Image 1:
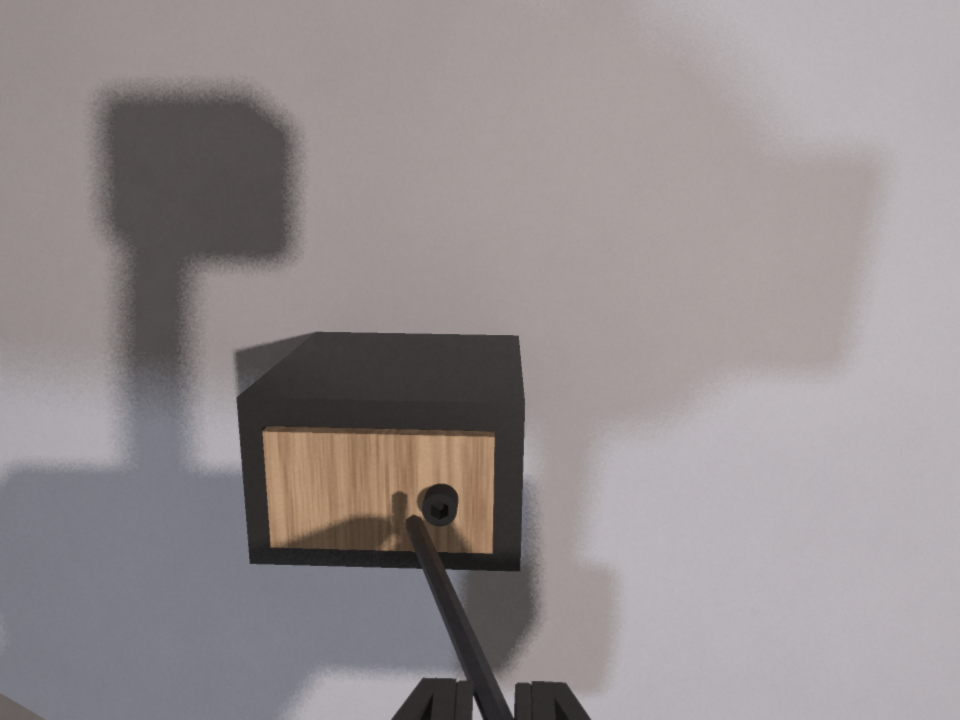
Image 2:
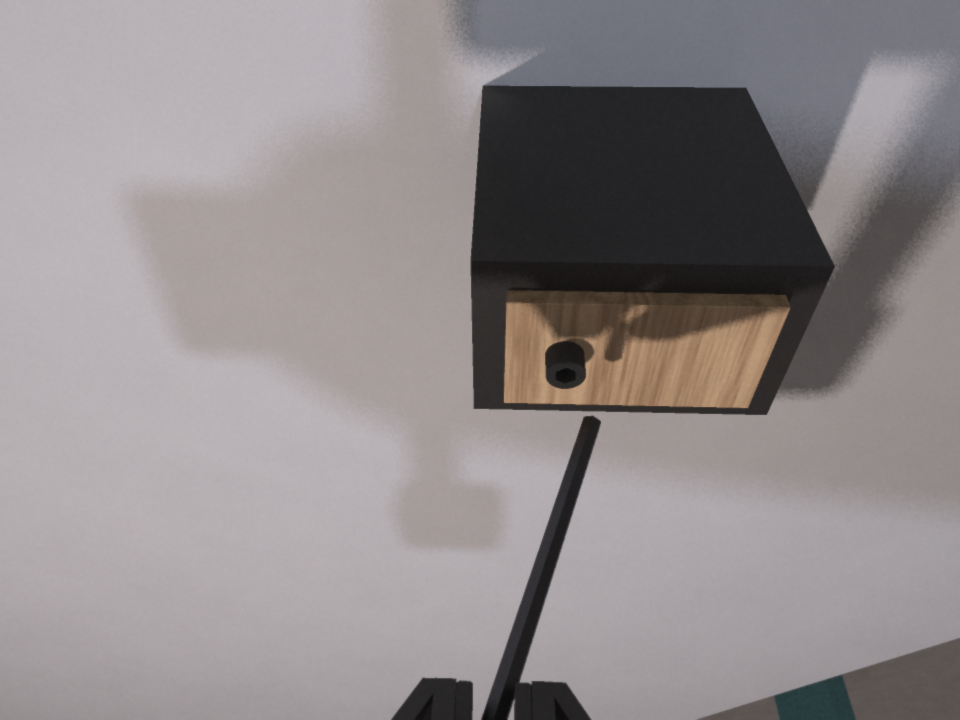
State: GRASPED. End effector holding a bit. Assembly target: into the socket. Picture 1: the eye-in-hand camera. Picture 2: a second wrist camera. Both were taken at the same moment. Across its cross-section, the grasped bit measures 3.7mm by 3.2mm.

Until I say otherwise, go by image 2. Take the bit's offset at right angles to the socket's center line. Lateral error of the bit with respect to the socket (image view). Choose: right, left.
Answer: Right
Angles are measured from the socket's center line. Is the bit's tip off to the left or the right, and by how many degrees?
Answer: The right, 18°
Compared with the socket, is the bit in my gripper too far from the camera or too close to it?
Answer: It's too far from the camera.
